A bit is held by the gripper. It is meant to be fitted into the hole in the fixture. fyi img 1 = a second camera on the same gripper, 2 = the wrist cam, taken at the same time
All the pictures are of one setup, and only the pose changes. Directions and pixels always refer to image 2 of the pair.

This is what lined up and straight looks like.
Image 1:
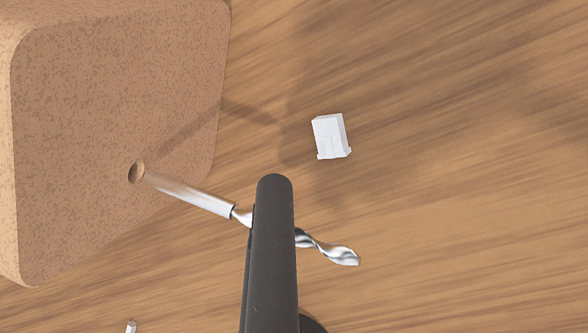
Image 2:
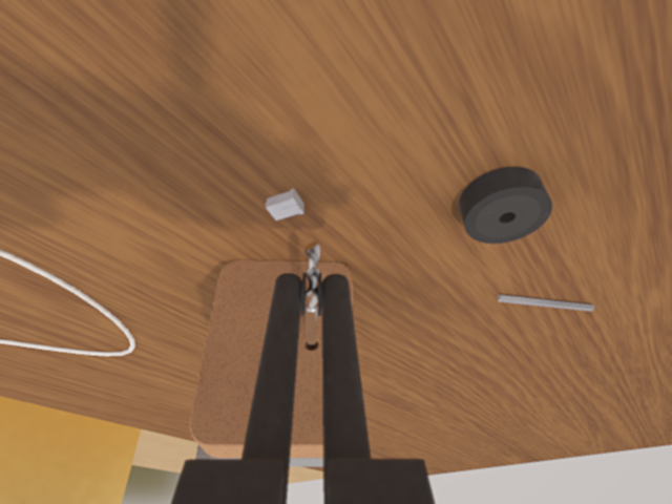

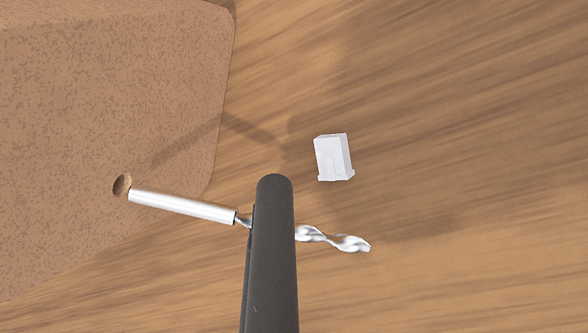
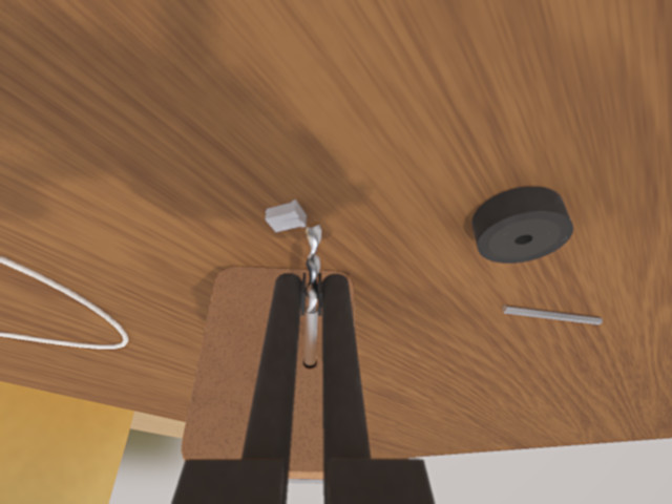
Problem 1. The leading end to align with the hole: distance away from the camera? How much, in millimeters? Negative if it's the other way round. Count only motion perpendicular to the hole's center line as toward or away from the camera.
2
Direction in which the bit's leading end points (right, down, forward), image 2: [-0.05, 0.82, 0.57]

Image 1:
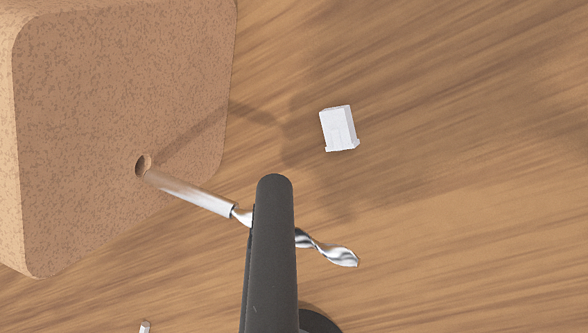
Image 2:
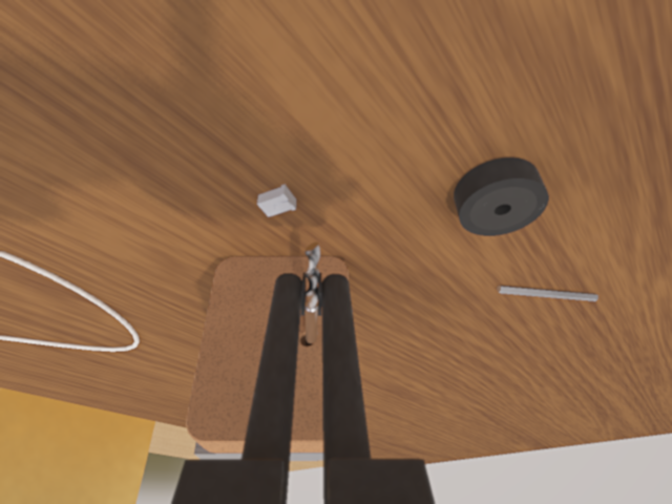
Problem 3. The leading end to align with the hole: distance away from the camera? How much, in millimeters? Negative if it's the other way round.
1
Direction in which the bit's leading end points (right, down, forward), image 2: [-0.04, 0.61, 0.79]

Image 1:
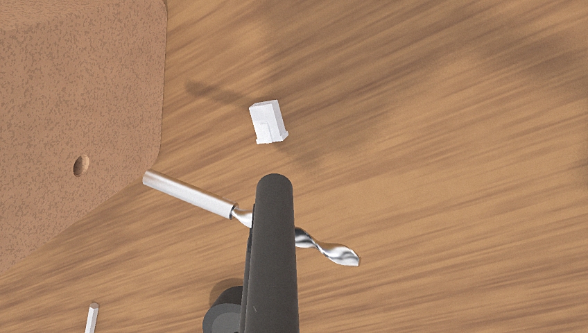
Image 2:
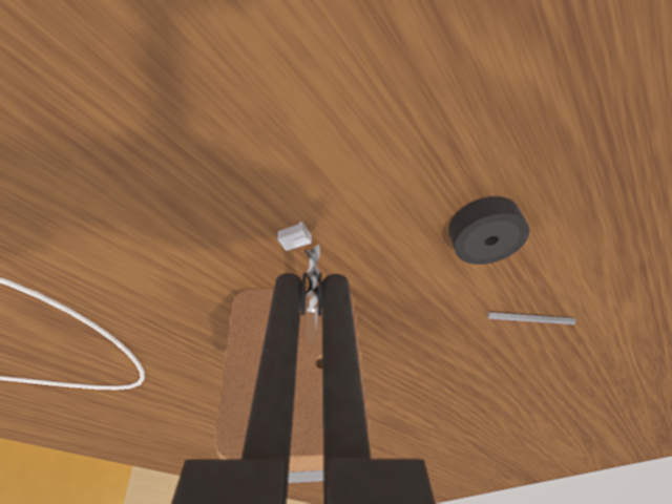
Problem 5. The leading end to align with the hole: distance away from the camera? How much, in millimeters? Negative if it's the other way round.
2
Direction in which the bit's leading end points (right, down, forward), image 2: [-0.04, 0.62, 0.78]
